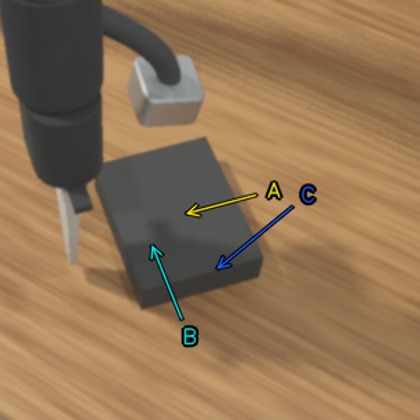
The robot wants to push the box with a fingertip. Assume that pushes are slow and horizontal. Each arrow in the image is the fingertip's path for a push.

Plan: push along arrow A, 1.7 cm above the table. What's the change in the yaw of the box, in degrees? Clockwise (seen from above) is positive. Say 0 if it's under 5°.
0
